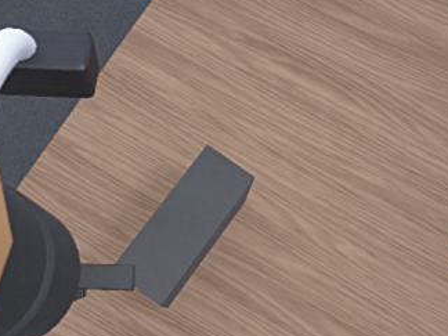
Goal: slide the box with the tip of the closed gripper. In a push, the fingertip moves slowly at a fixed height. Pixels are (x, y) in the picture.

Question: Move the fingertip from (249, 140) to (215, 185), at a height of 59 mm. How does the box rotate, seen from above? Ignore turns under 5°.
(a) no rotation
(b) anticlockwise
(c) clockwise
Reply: a
